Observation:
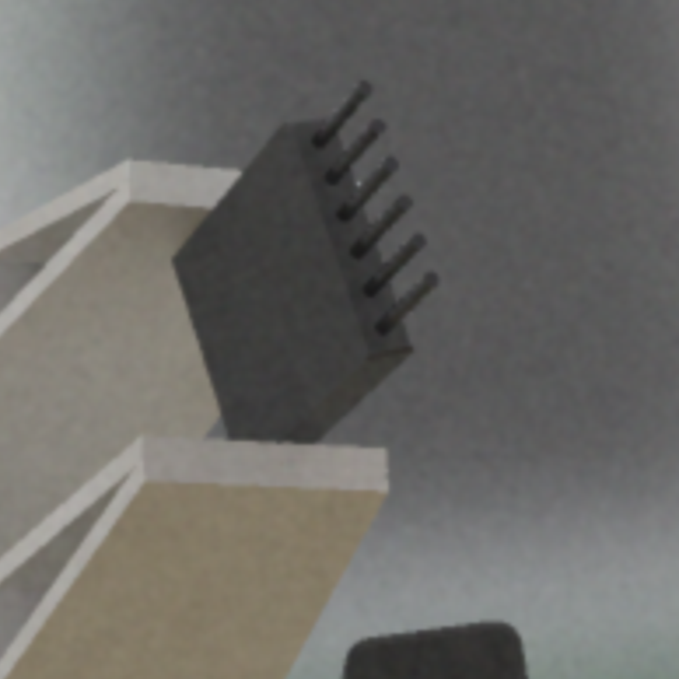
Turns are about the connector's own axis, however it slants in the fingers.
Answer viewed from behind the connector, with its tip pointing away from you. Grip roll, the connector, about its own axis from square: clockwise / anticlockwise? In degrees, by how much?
Clockwise, 15 degrees
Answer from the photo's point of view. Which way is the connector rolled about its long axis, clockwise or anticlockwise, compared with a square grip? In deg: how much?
Anticlockwise, 15 degrees
